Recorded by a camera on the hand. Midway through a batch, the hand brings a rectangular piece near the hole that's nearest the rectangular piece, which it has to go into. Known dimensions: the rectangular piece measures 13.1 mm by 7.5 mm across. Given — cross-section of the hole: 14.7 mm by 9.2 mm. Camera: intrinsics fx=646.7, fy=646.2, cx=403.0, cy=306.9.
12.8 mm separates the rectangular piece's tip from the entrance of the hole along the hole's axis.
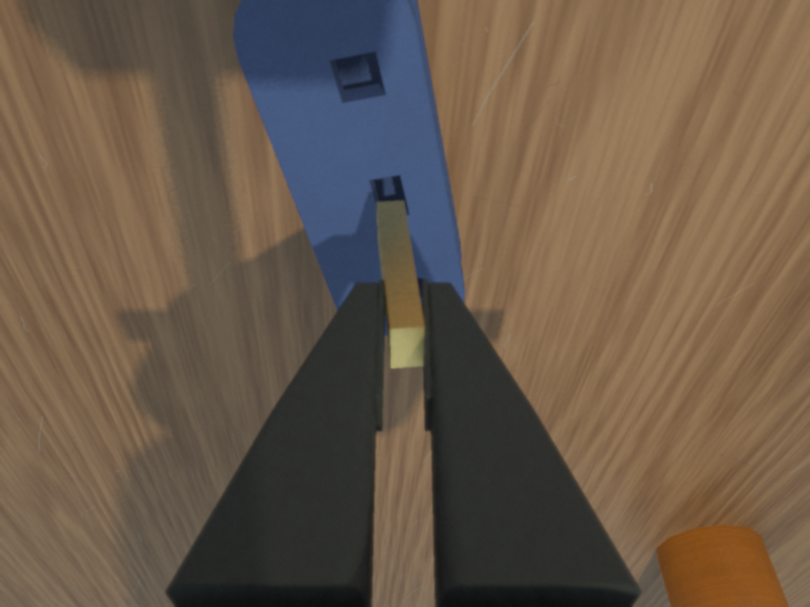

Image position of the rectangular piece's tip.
(390, 220)
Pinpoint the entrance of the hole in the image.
(389, 198)
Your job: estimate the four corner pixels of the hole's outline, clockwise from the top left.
(368, 180), (400, 174), (409, 215), (380, 219)
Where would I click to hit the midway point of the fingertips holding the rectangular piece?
(403, 298)
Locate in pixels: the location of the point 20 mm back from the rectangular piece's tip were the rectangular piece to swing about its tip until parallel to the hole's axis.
(389, 269)
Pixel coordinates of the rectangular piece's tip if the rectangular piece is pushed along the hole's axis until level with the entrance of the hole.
(391, 193)
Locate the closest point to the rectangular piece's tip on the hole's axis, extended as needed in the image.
(389, 225)
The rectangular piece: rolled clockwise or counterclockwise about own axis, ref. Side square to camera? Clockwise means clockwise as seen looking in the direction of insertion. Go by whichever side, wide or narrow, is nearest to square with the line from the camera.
Clockwise
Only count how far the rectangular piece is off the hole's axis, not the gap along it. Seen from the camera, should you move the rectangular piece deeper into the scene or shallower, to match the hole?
Deeper
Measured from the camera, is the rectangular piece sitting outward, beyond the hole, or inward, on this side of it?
Inward
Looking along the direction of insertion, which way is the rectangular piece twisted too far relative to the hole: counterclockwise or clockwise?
clockwise
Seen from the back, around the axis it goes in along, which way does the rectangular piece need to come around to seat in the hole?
Counterclockwise
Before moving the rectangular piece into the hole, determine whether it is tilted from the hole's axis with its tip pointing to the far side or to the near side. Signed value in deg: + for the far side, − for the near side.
2
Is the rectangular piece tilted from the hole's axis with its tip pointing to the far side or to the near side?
Far side
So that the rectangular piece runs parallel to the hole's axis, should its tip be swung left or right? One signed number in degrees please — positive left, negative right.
-5
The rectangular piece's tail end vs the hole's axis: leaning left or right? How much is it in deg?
5 deg right
